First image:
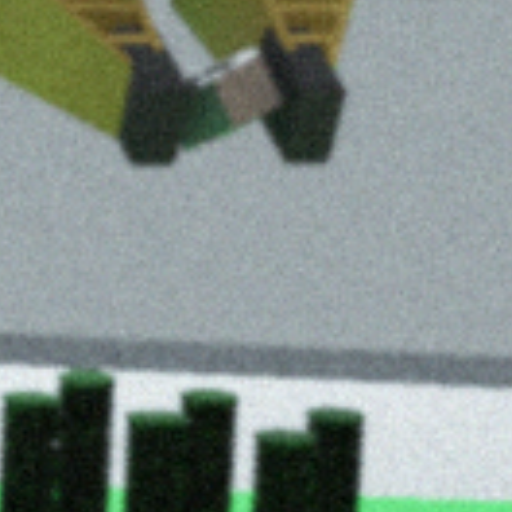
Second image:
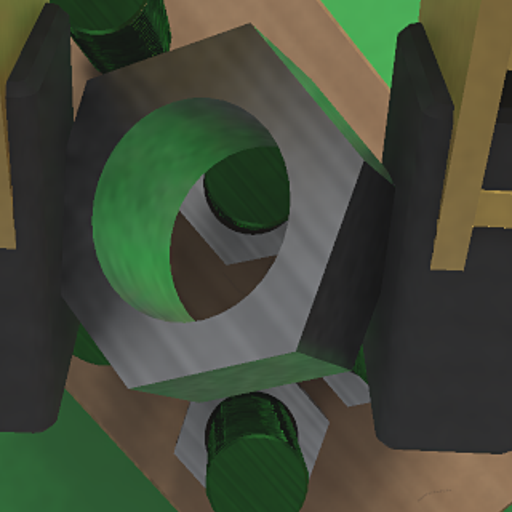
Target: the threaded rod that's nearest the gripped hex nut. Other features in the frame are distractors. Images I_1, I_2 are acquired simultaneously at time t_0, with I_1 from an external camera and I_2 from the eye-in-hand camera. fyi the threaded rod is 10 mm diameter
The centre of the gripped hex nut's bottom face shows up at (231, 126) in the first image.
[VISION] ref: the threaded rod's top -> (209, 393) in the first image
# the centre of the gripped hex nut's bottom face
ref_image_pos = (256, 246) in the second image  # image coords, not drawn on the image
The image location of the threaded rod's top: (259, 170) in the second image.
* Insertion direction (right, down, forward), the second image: [-0.01, -0.26, 0.97]
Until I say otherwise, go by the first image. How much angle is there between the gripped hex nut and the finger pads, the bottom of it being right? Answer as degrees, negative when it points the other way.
26
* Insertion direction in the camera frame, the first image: [-0.04, 0.96, 0.28]
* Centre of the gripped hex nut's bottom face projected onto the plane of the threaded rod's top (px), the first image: (217, 402)
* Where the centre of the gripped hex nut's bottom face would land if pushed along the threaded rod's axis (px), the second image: (244, 242)
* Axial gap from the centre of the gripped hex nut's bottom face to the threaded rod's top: 42 mm
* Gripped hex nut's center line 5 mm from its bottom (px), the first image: (217, 95)
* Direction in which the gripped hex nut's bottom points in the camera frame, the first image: [0.43, 0.87, 0.22]
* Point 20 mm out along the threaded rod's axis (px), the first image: (216, 265)
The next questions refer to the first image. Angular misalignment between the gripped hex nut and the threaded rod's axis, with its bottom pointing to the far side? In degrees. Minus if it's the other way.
-1
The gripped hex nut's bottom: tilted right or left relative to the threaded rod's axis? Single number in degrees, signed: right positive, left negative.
28
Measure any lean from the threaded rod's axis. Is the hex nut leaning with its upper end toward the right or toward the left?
Its upper end is leaning toward the left.
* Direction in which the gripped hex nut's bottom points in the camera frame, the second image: [0.41, -0.03, 0.91]
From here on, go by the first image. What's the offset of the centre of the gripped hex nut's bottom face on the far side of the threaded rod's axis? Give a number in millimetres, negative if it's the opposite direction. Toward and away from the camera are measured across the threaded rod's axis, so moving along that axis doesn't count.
-6
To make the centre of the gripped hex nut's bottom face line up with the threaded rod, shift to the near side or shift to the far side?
Far side
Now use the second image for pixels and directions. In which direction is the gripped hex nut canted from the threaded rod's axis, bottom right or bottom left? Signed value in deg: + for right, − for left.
25
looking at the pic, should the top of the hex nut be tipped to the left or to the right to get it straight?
right
